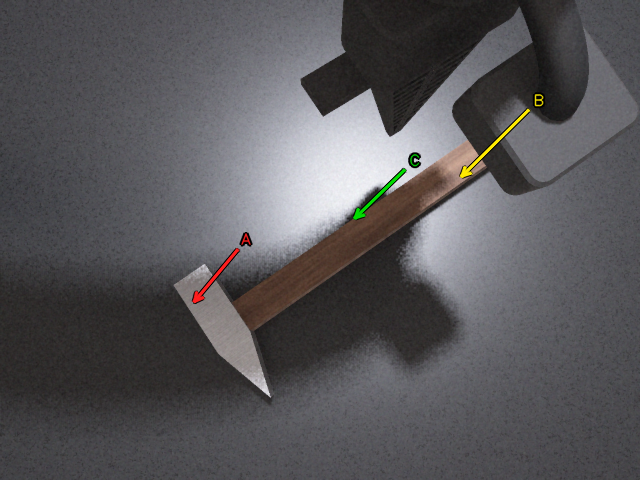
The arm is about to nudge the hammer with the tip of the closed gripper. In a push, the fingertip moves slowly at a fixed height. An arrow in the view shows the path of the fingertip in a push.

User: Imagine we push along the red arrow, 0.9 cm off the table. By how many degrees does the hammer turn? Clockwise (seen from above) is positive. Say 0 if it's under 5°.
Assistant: -26
